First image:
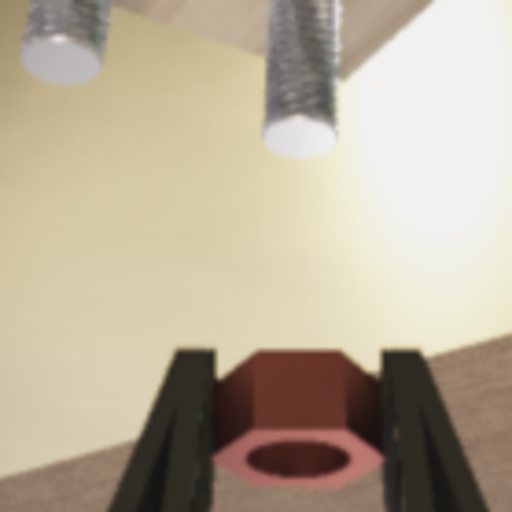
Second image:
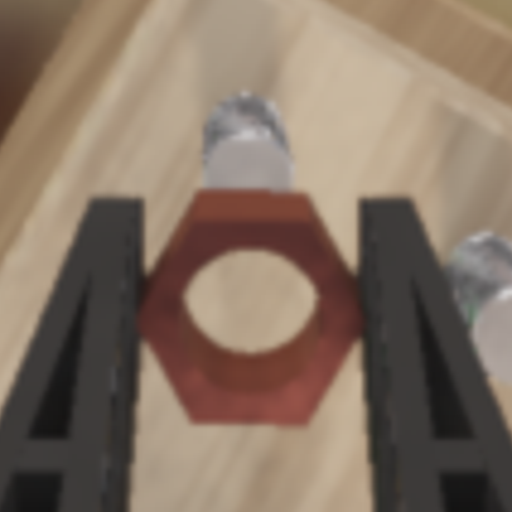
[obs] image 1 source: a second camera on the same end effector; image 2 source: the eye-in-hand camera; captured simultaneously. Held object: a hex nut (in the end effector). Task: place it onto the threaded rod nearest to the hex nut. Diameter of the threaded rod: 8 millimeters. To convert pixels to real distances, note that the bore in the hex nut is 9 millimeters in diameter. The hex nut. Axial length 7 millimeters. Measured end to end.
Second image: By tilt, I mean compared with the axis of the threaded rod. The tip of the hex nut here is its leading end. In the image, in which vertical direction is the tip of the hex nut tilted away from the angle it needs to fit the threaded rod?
Up
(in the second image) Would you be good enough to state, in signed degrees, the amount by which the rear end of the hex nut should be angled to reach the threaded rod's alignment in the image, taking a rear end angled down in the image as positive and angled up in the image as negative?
-3°
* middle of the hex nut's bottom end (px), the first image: (298, 379)
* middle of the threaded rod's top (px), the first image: (300, 139)
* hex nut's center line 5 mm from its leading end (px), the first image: (298, 437)
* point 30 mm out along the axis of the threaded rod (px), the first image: (291, 451)
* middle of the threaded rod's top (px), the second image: (249, 181)
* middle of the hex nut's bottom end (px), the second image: (250, 284)
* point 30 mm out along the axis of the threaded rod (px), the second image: (260, 297)
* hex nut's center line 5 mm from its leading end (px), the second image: (250, 312)
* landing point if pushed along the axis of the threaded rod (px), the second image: (243, 192)
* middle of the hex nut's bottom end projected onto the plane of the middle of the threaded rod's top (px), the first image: (304, 134)
